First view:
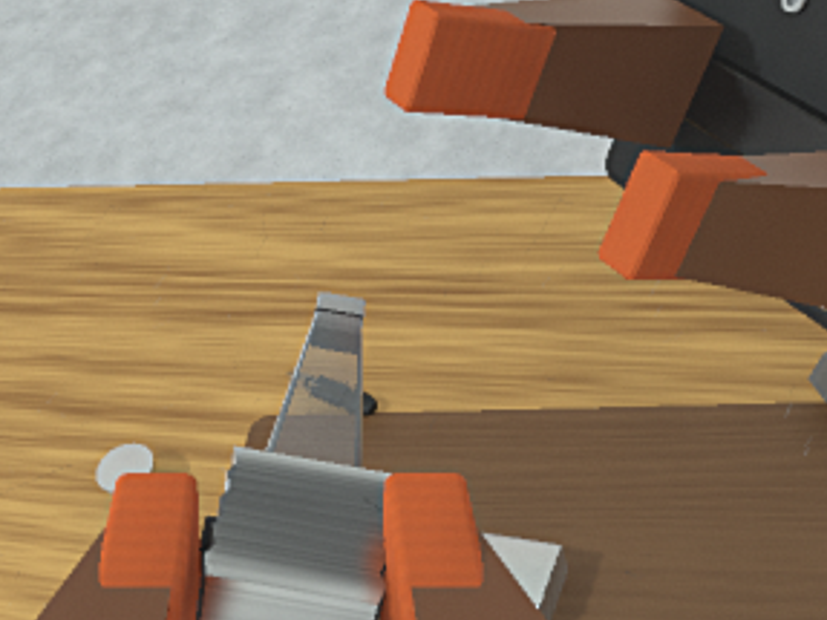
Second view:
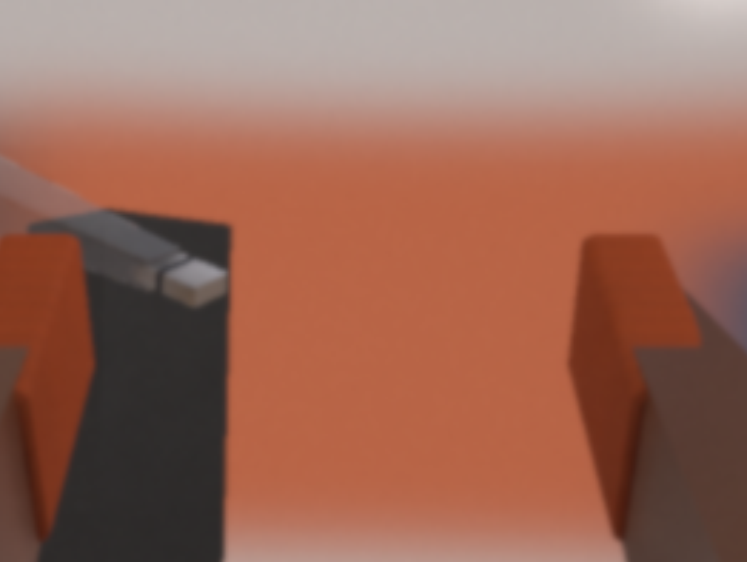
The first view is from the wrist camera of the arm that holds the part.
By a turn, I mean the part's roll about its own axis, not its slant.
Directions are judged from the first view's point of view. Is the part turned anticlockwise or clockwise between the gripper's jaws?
clockwise
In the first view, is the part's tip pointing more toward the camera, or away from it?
away
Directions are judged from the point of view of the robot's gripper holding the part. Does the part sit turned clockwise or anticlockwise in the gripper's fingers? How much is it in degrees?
clockwise, 8°
